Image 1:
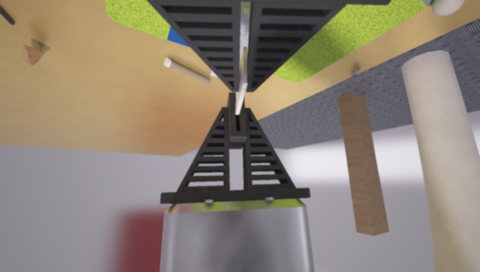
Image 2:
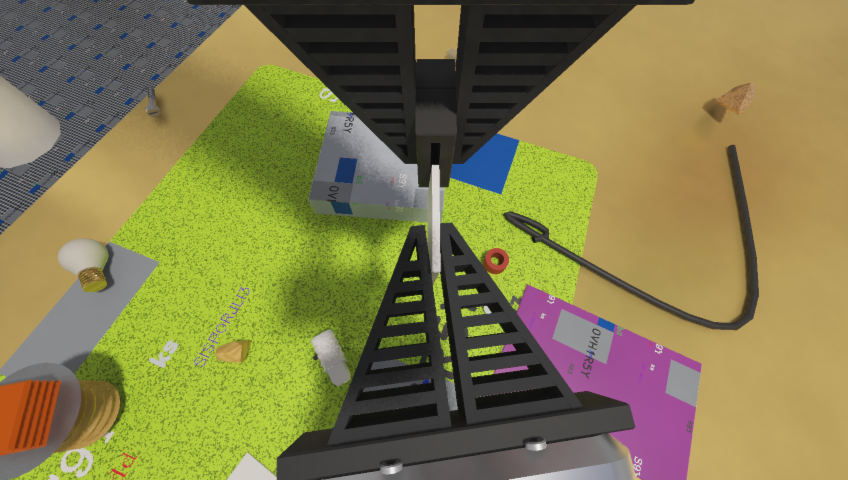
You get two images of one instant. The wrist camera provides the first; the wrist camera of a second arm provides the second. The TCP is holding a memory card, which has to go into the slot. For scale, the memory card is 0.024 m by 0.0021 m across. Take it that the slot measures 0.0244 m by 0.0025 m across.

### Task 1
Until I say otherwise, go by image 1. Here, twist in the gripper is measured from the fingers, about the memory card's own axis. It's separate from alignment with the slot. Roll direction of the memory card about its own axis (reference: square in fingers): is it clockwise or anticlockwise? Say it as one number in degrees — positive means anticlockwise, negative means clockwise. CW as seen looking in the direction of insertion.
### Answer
0

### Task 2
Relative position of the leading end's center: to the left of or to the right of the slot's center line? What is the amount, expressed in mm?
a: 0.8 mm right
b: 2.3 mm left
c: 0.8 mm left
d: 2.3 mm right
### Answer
b

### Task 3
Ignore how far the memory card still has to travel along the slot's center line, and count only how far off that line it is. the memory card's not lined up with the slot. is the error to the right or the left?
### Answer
to the left

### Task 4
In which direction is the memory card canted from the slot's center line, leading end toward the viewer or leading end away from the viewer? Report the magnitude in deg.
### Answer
0 deg

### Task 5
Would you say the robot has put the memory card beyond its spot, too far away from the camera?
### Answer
Yes

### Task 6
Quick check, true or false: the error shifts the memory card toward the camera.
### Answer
False
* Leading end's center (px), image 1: (237,98)
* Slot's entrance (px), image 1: (237,113)
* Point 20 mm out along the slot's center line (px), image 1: (242,96)
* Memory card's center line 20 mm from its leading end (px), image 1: (241,79)
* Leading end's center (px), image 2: (432,182)
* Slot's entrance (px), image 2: (434,165)
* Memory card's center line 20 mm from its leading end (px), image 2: (432,240)
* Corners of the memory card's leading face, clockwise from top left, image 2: (432,164), (439,164), (433,196), (427,196)
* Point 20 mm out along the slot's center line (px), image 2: (435,229)
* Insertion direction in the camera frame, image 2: [0.00, -0.96, 0.29]
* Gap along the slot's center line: 0.1 mm
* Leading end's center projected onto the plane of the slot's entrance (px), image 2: (432,181)
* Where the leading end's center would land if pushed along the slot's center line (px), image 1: (237,98)
